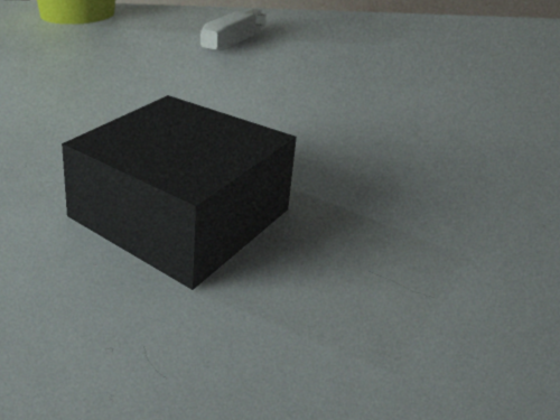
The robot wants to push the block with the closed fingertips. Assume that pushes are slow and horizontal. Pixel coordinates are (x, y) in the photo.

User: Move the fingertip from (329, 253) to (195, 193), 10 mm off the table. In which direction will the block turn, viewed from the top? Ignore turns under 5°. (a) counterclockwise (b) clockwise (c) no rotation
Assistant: c
